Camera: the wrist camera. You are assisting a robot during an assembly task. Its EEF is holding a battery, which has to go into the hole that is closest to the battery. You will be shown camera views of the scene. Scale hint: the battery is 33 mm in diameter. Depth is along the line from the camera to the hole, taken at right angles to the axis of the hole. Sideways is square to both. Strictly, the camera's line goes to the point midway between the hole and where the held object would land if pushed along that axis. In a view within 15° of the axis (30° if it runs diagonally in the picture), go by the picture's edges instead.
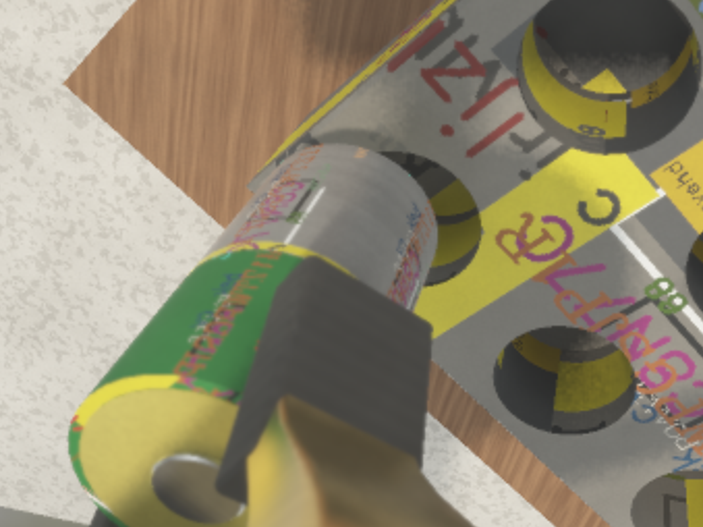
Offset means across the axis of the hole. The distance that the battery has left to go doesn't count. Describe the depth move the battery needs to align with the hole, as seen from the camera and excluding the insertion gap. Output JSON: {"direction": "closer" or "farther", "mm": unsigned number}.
{"direction": "farther", "mm": 7.4}
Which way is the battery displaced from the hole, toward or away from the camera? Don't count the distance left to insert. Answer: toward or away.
toward
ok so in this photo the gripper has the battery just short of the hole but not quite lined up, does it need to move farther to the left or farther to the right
farther to the right
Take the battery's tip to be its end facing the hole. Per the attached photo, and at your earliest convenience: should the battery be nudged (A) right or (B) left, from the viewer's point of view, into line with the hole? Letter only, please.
A
